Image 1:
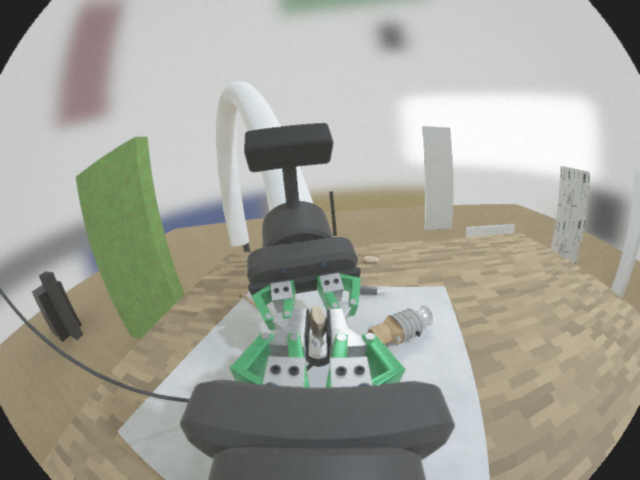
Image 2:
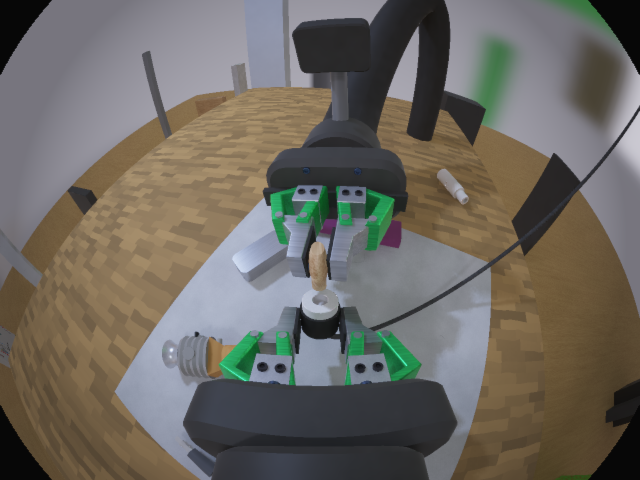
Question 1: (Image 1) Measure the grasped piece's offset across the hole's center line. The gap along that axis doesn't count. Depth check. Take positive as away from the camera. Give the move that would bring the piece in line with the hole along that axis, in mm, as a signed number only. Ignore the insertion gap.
-1.7

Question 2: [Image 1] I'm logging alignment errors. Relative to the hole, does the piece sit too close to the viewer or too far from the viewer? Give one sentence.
It sits too far from the viewer.

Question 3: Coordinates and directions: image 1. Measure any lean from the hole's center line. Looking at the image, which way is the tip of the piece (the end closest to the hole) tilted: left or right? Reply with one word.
left

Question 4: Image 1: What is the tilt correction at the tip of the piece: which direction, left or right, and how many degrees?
Right, 2°

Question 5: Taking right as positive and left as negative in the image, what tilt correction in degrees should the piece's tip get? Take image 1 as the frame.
2°
